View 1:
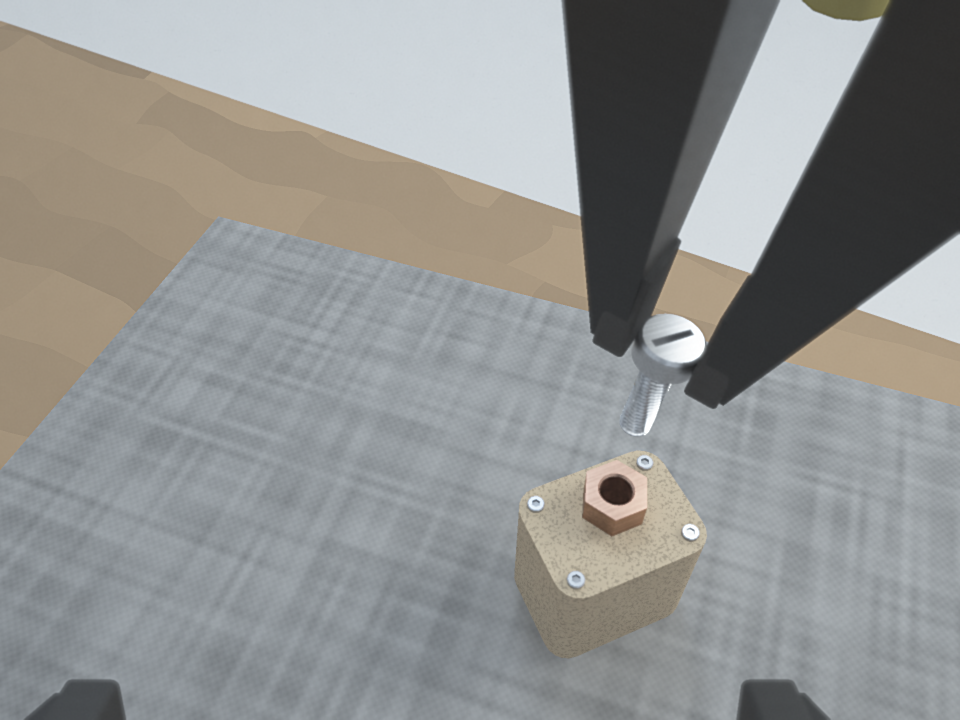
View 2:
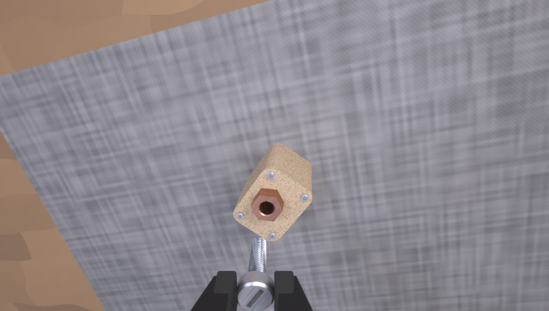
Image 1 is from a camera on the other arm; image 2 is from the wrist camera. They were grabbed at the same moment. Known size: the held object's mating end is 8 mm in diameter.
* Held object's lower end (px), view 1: (634, 424)
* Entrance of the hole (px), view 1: (616, 489)
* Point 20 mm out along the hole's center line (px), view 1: (626, 449)
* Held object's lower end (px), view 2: (259, 243)
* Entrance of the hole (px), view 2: (266, 208)
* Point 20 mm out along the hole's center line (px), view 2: (261, 228)
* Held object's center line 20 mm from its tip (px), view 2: (257, 271)
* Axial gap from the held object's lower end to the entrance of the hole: 31.9 mm
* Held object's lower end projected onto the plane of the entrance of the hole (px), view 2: (267, 208)
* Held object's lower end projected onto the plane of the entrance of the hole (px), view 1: (617, 489)
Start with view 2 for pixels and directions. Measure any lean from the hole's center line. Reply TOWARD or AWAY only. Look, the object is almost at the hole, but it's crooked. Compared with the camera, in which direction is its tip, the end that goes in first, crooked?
AWAY
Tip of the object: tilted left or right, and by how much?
Left by 6°
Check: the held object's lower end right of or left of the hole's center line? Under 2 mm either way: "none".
none
